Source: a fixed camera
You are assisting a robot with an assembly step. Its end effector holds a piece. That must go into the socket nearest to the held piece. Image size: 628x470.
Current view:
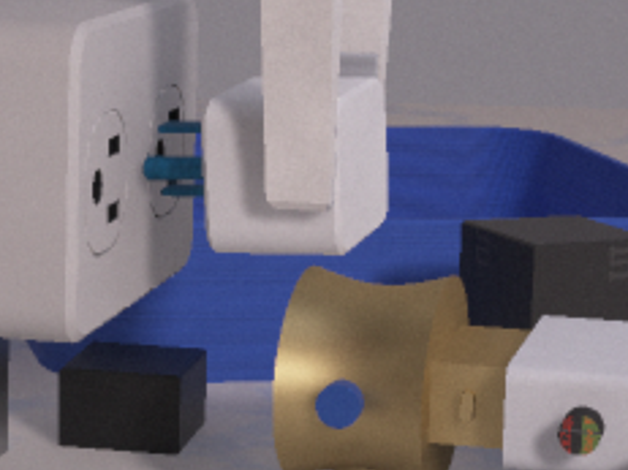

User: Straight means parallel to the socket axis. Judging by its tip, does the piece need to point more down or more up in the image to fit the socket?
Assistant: up

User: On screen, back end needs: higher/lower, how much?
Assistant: Lower, 2.8°

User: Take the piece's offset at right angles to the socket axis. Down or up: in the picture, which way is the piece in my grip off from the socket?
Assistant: down

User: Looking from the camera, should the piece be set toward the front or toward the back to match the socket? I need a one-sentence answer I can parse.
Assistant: It should be set toward the back.

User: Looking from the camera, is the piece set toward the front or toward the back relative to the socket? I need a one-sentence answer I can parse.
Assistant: It is set toward the front.

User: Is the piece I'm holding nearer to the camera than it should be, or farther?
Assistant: It's nearer than it should be.

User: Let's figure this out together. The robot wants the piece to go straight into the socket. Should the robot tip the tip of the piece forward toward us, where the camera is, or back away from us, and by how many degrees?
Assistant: Forward toward us, 4.4 degrees.

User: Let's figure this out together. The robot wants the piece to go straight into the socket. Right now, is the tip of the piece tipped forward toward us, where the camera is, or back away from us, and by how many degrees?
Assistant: Back away from us, 4.4 degrees.

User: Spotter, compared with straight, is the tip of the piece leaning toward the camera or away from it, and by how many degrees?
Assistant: Away from the camera, 4.4°
